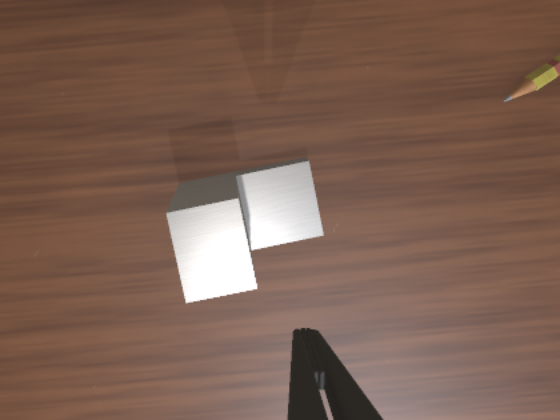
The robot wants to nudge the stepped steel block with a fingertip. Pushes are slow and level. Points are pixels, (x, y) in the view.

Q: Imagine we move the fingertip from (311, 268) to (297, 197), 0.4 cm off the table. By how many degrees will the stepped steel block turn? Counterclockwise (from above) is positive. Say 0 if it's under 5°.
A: 27
